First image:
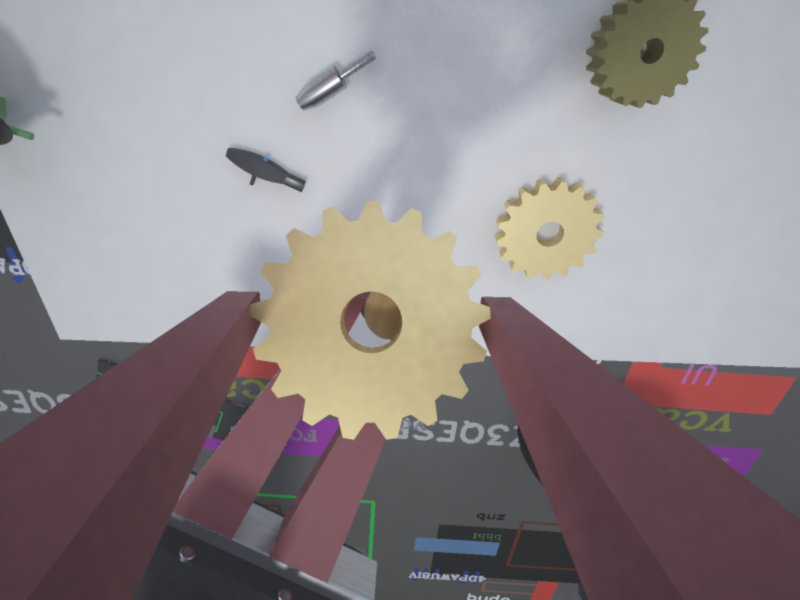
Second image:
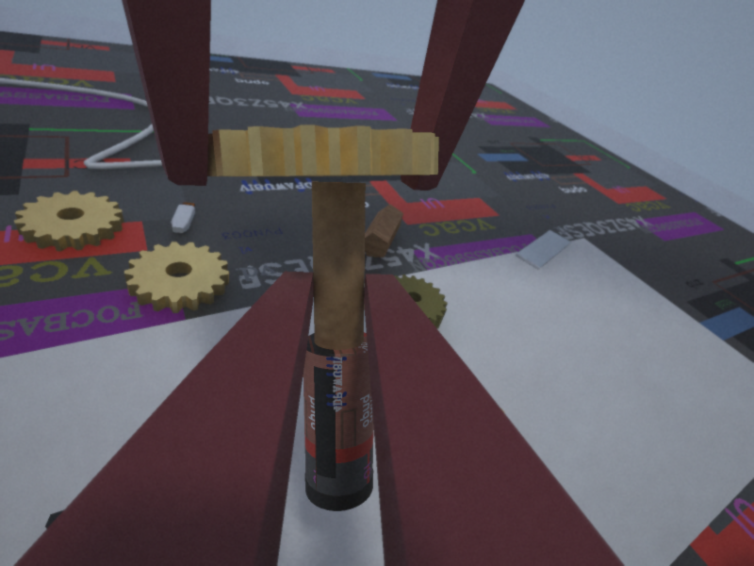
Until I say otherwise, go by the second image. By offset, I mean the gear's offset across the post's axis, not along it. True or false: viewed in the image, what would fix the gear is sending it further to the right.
True
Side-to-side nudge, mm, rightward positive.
3.4 mm
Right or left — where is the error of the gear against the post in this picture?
Left
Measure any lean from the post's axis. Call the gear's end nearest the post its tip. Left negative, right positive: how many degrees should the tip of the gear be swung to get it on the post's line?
-2°
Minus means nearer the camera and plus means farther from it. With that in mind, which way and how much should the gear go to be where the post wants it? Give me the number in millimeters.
+3.3 mm
